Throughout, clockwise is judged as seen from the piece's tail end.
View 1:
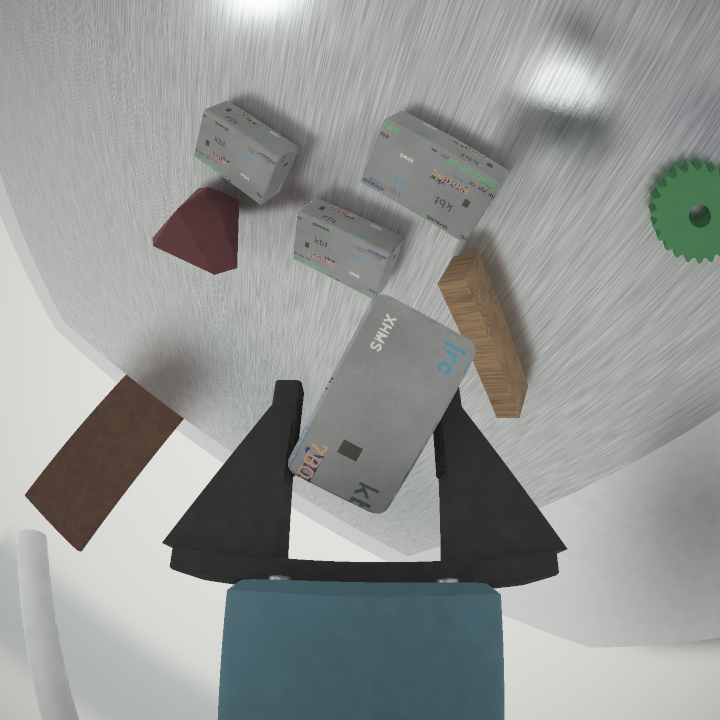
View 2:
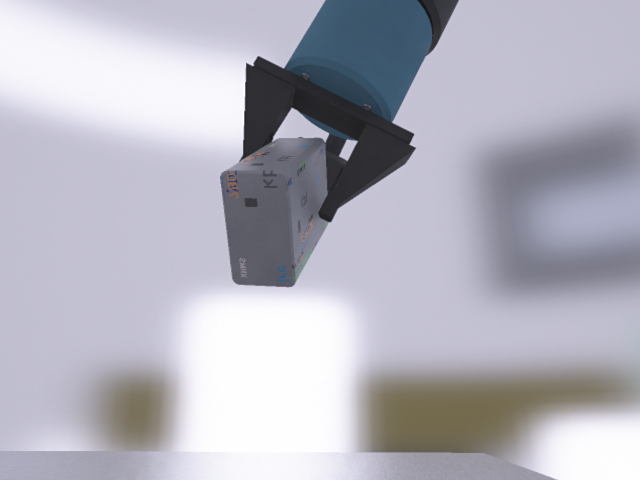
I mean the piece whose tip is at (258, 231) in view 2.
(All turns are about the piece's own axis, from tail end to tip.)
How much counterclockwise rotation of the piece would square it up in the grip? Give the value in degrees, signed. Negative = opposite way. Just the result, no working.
+27
